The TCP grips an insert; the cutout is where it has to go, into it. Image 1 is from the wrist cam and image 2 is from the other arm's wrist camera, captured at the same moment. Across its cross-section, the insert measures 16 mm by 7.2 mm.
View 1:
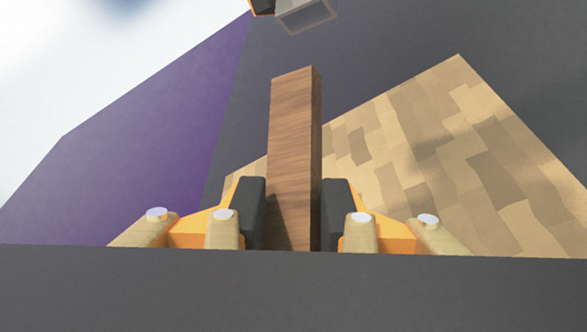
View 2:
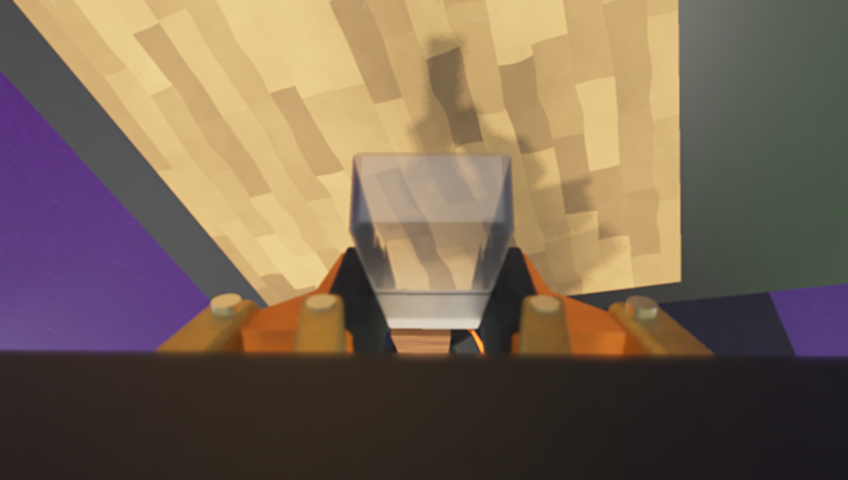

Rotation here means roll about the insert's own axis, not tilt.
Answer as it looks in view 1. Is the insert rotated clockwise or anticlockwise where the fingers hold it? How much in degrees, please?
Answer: 31.9 degrees anticlockwise
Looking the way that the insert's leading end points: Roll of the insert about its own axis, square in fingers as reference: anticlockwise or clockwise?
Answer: Anticlockwise
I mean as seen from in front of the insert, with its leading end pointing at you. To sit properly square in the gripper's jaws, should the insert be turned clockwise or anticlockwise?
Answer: Anticlockwise
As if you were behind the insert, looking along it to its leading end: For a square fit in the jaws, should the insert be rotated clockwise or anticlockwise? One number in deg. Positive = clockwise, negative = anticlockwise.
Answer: 31.9
